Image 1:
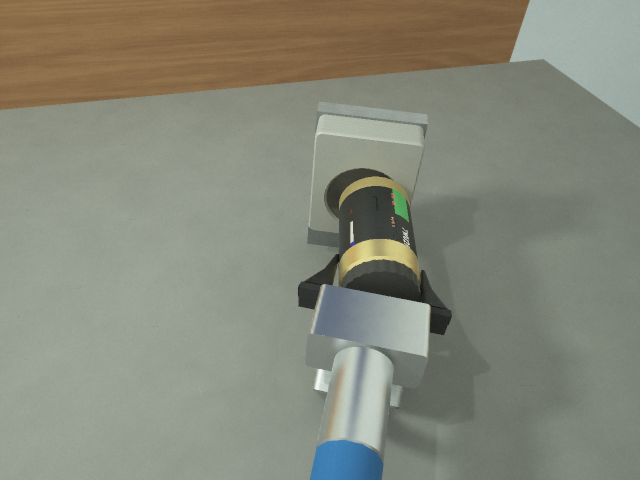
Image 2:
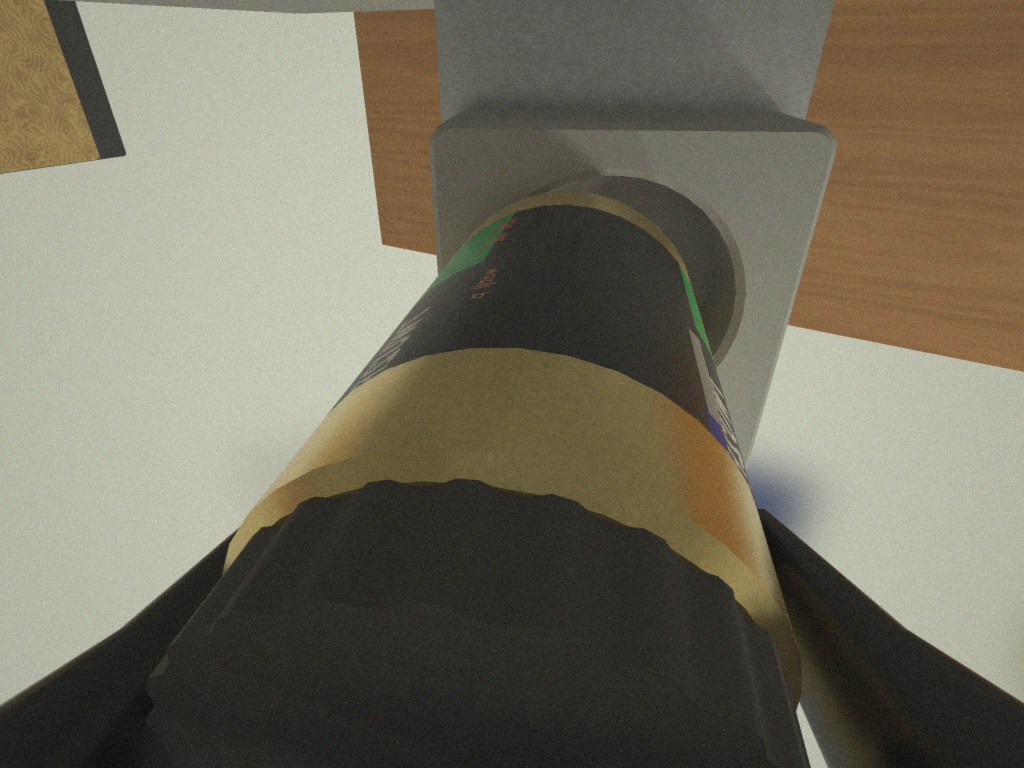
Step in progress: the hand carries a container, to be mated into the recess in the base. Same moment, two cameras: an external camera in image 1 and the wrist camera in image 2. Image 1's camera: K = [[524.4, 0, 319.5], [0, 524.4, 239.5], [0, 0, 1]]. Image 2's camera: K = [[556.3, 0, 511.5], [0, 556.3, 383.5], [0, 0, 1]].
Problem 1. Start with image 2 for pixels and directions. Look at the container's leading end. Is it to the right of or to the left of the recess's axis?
left
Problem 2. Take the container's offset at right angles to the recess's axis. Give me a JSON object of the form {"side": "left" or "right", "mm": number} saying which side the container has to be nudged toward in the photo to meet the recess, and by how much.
{"side": "right", "mm": 9.9}
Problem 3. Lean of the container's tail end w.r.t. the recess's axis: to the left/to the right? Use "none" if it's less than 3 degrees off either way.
left
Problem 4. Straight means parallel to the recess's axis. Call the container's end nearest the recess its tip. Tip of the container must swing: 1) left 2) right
1
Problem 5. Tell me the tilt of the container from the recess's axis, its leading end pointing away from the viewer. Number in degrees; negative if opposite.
1
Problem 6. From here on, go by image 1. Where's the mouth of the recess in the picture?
[362, 200]
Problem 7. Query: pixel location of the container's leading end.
[373, 203]
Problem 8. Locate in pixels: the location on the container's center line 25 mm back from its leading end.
[374, 221]
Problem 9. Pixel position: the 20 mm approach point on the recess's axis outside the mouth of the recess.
[361, 214]
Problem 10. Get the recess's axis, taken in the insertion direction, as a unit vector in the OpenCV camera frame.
[0.11, -0.68, 0.73]
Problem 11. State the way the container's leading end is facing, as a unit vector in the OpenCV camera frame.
[0.03, -0.68, 0.73]
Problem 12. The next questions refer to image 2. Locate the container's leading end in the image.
[566, 314]
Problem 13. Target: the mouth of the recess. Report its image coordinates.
[603, 311]
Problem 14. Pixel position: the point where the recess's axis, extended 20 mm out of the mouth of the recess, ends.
[608, 345]
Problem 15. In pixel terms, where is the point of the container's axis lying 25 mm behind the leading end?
[556, 359]
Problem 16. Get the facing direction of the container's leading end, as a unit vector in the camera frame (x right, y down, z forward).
[0.17, -0.51, 0.84]
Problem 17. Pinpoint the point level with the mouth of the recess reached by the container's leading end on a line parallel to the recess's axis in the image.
[566, 310]
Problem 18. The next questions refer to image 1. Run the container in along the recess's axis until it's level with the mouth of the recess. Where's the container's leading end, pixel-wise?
[373, 201]
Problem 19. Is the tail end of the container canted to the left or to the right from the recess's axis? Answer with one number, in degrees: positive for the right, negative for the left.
5
